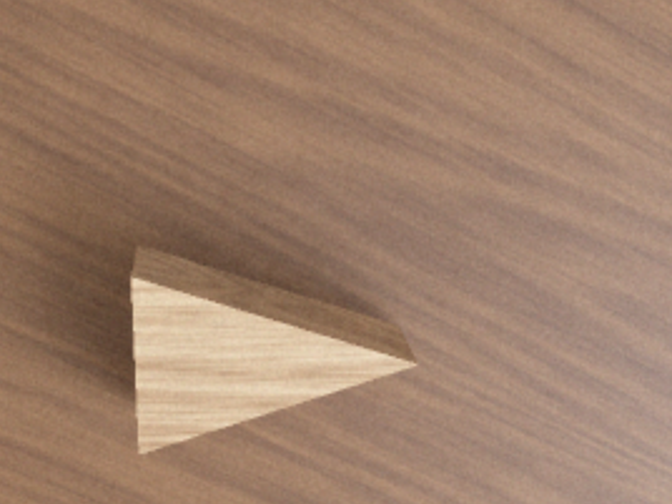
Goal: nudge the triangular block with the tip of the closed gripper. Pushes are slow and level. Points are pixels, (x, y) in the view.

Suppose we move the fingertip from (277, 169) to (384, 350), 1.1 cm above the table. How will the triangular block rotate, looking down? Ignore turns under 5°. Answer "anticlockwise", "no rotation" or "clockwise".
clockwise
